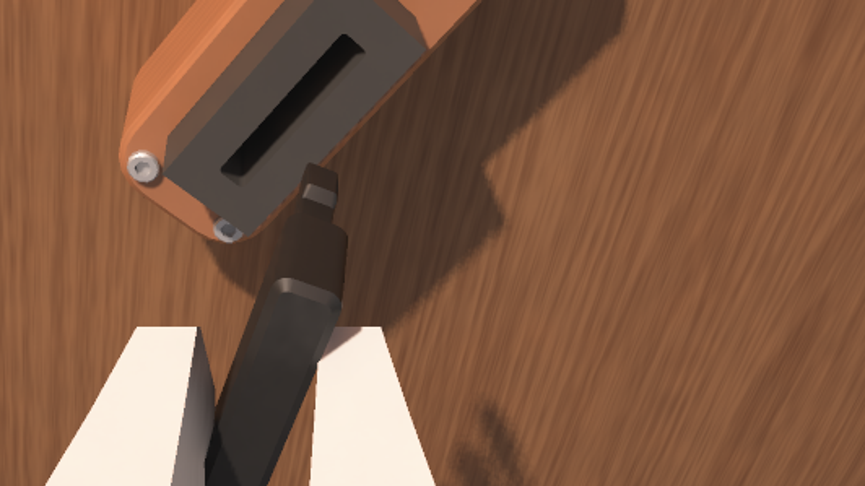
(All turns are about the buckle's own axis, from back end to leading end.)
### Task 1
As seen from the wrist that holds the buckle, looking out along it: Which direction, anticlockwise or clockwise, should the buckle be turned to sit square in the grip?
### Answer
Anticlockwise

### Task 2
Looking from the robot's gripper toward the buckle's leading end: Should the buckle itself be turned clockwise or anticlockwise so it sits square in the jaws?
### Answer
Anticlockwise
